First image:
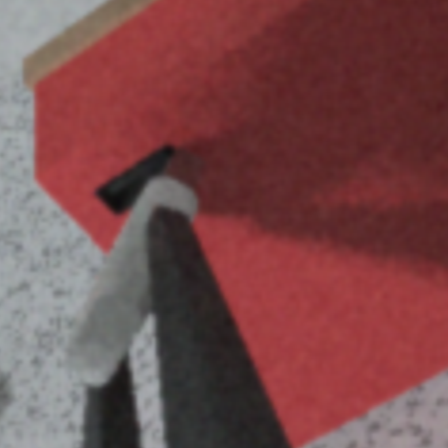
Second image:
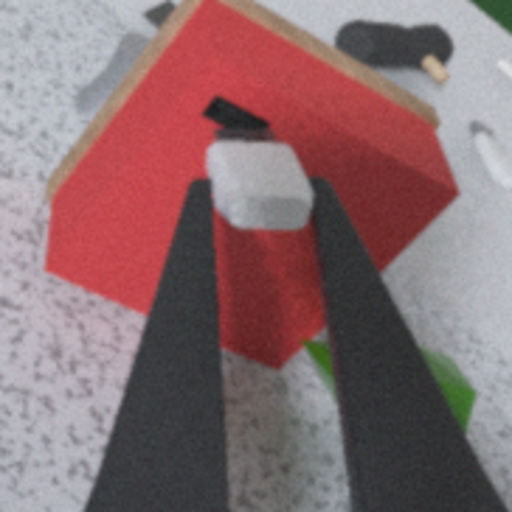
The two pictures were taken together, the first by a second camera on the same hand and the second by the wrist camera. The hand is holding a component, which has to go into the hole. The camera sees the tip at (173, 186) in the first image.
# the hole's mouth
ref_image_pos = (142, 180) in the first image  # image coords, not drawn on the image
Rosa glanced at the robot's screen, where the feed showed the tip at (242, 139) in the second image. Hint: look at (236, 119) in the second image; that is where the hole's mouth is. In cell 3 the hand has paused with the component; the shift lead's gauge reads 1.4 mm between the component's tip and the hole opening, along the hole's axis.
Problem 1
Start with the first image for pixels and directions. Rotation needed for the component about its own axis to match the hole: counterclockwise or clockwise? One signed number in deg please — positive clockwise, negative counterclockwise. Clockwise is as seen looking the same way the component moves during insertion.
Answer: 28.7
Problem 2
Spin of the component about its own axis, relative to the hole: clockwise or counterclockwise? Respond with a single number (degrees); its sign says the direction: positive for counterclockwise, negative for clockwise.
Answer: 28.7
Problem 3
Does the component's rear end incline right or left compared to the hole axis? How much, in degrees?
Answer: left, 15.8 degrees
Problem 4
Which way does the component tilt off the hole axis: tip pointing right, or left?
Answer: right
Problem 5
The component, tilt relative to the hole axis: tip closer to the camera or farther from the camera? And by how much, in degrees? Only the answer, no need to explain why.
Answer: farther, 9.5 degrees
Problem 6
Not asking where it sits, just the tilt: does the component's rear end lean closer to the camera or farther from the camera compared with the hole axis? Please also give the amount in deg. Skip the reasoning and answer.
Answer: closer, 9.5 degrees
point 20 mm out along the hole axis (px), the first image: (152, 272)
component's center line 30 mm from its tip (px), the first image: (120, 301)
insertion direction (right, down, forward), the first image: [0.02, -0.51, 0.86]
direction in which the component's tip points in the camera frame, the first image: [0.31, -0.38, 0.87]
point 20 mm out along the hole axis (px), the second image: (244, 183)
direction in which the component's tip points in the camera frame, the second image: [-0.04, -0.21, 0.98]
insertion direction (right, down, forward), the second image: [-0.02, -0.51, 0.86]
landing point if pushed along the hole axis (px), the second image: (242, 135)
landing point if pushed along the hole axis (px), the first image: (172, 180)
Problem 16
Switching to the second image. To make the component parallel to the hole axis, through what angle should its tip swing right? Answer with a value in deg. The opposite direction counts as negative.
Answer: 3.9
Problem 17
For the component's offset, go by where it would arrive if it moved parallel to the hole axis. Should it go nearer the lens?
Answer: Yes
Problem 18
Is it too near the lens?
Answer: No
